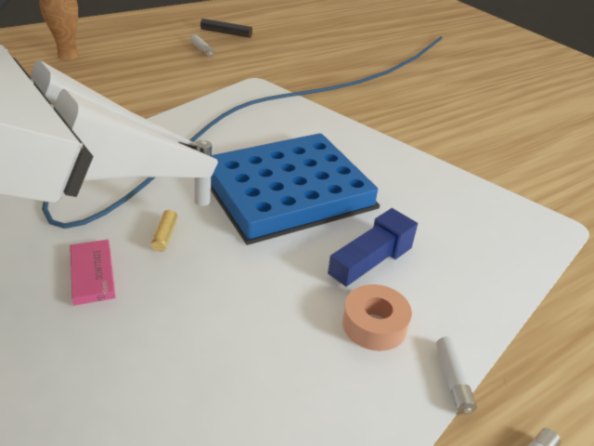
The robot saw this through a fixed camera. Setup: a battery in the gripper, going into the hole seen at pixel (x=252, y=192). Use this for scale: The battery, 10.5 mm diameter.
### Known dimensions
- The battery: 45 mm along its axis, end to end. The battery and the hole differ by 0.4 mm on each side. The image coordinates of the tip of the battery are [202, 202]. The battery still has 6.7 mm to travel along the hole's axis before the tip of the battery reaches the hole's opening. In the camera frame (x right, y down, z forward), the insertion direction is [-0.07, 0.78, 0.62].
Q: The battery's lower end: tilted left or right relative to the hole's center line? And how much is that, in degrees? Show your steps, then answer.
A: Lower end at [202, 202]
30 mm back along its center line: [203, 163]
If it were straight, that would be at [200, 164]
The difference has a component of 2.7 px right
At about 1.57 px/mm, that's 2.7 / 1.57 = 1.7 mm
Its upper end leans asin(1.7 / 30) = 3° that way, so its lower end points left
So: Left, 3 deg
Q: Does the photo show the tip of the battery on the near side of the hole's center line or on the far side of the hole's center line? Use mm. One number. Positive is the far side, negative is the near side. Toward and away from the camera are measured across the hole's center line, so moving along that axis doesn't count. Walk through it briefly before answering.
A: Lower end at [202, 202], hole at [252, 192]
Gap along the axis ≈ 6.7 mm
Pushed straight in, it lands at [202, 209]
Its miss has a component of 17.4 px to the near side
Scale that way ≈ 0.85 px/mm
Offset = 17.4 / 0.85 = 20.5 mm
So: -20.5
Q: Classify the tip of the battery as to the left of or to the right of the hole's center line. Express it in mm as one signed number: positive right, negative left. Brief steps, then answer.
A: Lower end at [202, 202], hole at [252, 192]
Gap along the axis ≈ 6.7 mm
Pushed straight in, it lands at [202, 209]
Its miss has a component of 50.1 px left
Scale that way ≈ 1.44 px/mm
Offset = 50.1 / 1.44 = 34.8 mm
So: -34.8
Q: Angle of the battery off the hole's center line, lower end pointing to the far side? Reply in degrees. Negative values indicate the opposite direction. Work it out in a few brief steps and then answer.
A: Lower end at [202, 202]
30 mm back along its center line: [203, 163]
If it were straight, that would be at [200, 164]
The difference has a component of 1.6 px to the far side
At about 0.85 px/mm, that's 1.6 / 0.85 = 1.9 mm
Its upper end leans asin(1.9 / 30) = 4° that way, so its lower end points to the near side
So: -4
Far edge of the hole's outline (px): [252, 187]
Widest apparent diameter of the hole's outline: 16 px
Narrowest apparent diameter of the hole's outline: 9 px
